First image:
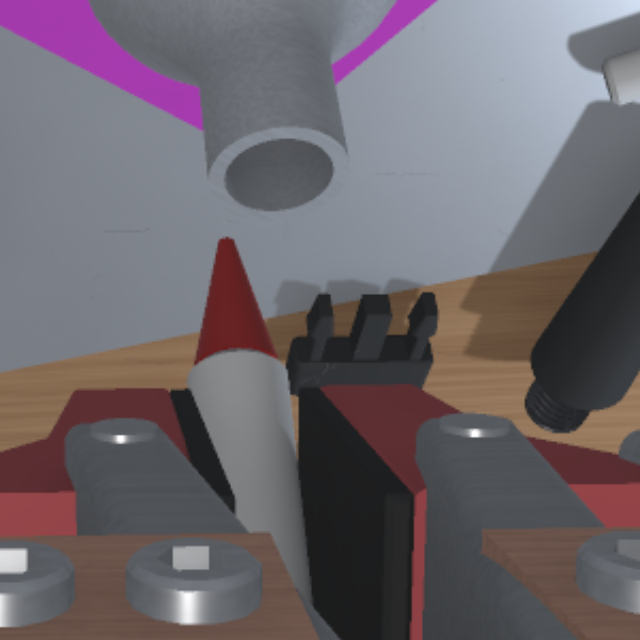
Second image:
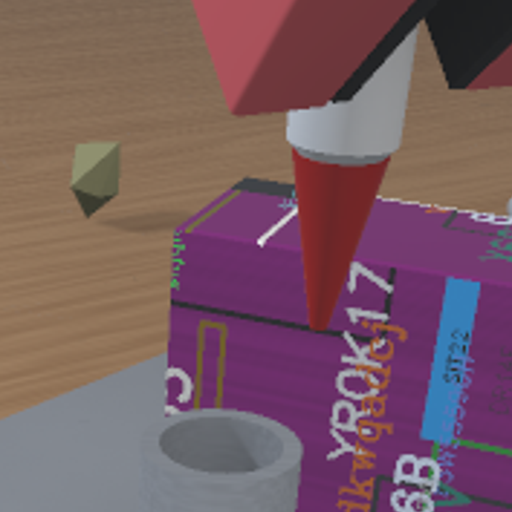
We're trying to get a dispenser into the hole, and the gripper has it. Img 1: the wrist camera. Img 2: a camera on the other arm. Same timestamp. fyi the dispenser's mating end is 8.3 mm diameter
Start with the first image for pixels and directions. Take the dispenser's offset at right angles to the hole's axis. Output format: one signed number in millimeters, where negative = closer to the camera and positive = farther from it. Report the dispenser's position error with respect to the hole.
-4.9
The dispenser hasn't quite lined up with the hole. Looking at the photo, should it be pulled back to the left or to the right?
It should be pulled back to the right.
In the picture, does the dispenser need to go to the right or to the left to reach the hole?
It needs to go to the right.
